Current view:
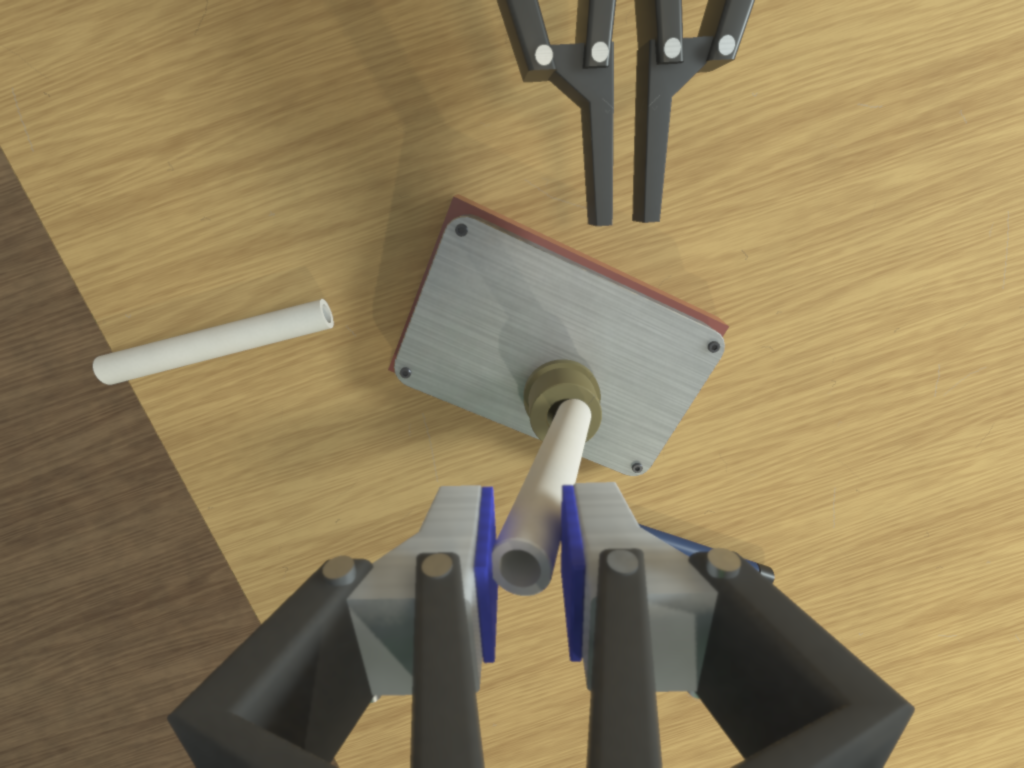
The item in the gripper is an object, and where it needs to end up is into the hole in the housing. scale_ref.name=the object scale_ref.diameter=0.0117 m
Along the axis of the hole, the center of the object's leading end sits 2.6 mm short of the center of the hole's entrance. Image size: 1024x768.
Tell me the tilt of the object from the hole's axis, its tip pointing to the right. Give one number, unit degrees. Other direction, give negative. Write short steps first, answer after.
Tip at (574, 415)
50 mm back along its center line: (553, 473)
If it were straight, that would be at (594, 498)
The difference has a component of 34.8 px to the left
At about 3.91 px/mm, that's 34.8 / 3.91 = 8.9 mm
Its tail end leans asin(8.9 / 50) = 10° that way, so its tip points to the right
Answer: 10
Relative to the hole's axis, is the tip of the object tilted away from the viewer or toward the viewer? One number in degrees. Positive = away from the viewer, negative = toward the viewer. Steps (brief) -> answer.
Tip at (574, 415)
50 mm back along its center line: (553, 473)
If it were straight, that would be at (594, 498)
The difference has a component of 28.9 px toward the viewer
At about 3.32 px/mm, that's 28.9 / 3.32 = 8.7 mm
Its tail end leans asin(8.7 / 50) = 10° that way, so its tip points away from the viewer
Answer: 10
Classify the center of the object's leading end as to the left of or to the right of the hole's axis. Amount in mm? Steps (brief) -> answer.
Tip at (574, 415), hole at (565, 417)
Gap along the axis ≈ 2.6 mm
Pushed straight in, it lands at (573, 412)
Its miss has a component of 8.5 px to the right
Scale that way ≈ 2.81 px/mm
Offset = 8.5 / 2.81 = 3.0 mm
Answer: 3.0 mm right
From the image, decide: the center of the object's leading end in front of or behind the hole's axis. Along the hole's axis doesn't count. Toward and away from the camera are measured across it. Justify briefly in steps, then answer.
Tip at (574, 415), hole at (565, 417)
Gap along the axis ≈ 2.6 mm
Pushed straight in, it lands at (573, 412)
Its miss has a component of 3.4 px toward the viewer
Scale that way ≈ 2.52 px/mm
Offset = 3.4 / 2.52 = 1.3 mm
Answer: in front
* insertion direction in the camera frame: [0.01, -0.37, 0.93]
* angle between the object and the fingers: 17°
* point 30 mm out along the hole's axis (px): (574, 460)
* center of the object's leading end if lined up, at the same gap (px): (566, 420)
